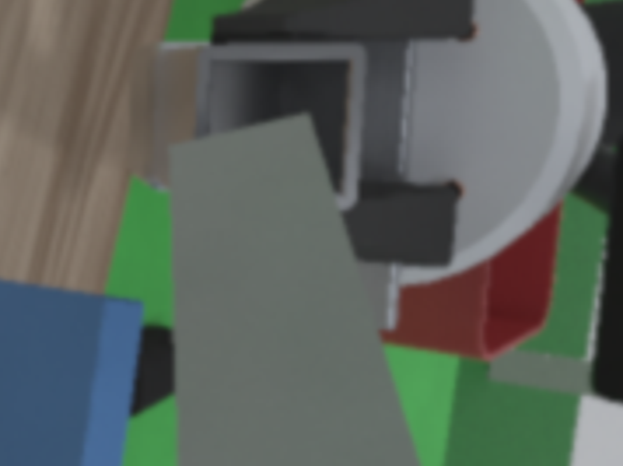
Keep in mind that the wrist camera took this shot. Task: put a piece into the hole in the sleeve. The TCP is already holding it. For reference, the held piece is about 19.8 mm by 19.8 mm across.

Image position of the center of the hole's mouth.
(277,128)
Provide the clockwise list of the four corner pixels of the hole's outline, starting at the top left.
(212,59), (350,59), (341,195), (207,195)
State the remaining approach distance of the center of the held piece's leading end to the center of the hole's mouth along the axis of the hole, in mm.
16.8 mm
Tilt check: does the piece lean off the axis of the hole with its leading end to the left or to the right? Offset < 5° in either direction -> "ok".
right
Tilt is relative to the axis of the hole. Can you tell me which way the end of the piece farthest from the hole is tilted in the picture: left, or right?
Left
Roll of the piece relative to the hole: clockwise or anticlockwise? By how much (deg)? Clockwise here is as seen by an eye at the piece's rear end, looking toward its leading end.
anticlockwise, 17°
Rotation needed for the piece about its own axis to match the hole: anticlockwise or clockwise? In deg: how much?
clockwise, 17°
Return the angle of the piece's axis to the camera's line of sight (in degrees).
26°
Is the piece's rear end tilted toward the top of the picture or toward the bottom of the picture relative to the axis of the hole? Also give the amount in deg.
down, 19°
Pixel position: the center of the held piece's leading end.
(250,189)
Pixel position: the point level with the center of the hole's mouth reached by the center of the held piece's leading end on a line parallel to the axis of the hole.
(225,178)
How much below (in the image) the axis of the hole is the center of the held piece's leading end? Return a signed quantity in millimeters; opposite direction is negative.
8.2
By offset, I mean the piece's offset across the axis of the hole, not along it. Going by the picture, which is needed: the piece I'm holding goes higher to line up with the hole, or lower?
higher
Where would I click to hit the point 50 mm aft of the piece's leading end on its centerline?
(284,387)
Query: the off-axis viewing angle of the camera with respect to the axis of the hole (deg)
15°
